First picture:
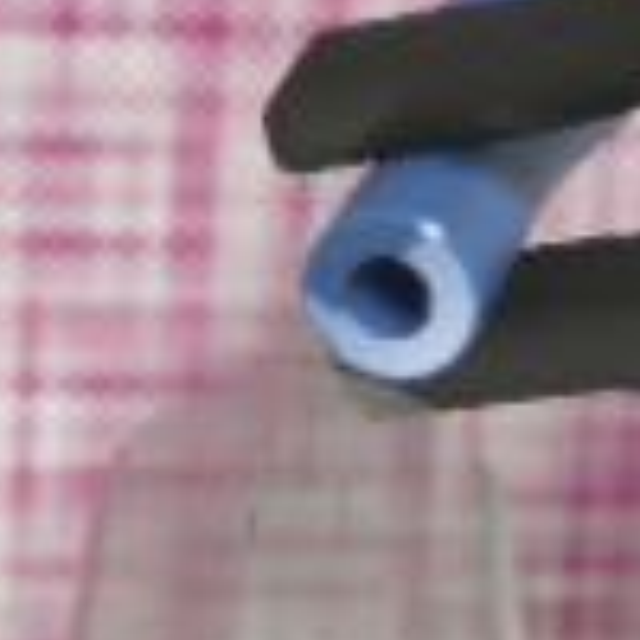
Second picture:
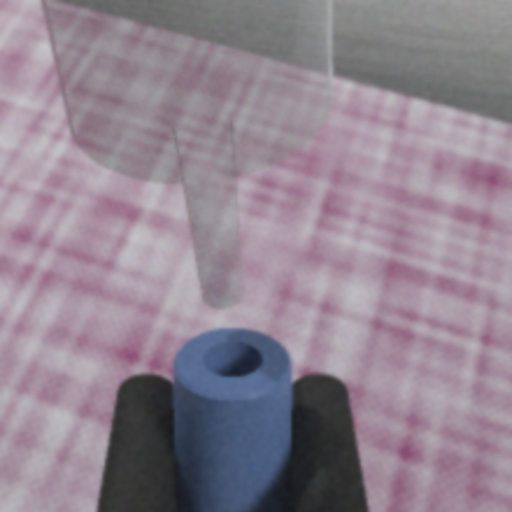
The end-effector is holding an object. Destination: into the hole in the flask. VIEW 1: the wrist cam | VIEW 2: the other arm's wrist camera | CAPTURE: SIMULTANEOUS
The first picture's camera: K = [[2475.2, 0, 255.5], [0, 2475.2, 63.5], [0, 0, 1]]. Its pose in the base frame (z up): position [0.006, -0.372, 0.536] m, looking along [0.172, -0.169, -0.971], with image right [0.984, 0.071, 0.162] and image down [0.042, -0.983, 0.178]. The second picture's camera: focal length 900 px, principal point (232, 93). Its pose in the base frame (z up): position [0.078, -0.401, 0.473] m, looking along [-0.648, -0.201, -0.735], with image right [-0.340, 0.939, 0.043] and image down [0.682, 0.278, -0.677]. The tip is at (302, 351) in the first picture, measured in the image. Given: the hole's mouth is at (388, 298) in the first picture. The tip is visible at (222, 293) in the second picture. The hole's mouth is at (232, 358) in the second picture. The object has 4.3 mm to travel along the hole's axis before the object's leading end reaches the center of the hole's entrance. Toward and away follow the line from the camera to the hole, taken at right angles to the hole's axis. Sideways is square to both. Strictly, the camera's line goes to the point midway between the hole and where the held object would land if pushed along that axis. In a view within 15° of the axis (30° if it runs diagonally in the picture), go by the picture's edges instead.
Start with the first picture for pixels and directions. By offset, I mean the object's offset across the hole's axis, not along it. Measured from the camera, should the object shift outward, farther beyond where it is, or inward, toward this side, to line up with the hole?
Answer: Inward
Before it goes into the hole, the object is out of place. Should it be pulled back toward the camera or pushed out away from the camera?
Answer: Pulled back
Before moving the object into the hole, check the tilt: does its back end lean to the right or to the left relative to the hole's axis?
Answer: Right
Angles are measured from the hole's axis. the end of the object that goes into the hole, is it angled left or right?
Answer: left
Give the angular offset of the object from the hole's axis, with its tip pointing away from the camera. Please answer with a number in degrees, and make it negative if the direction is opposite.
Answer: 8
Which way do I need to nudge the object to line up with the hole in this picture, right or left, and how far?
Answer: Right, 2.6 mm
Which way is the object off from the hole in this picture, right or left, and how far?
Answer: Left, 2.6 mm
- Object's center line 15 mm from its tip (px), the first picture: (299, 478)
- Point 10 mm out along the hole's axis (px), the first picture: (343, 371)
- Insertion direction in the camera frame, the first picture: [0.31, -0.33, 0.89]
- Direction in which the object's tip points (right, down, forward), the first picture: [0.03, -0.35, 0.94]
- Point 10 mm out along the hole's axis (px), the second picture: (232, 264)
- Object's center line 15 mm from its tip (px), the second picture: (208, 174)
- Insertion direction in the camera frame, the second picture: [0.00, 0.95, 0.32]
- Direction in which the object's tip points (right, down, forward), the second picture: [0.08, 0.83, 0.56]
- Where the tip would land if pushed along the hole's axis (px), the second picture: (222, 331)
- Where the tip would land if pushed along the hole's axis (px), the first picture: (322, 321)
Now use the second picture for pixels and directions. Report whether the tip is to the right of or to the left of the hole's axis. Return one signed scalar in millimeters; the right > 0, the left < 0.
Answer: -0.9
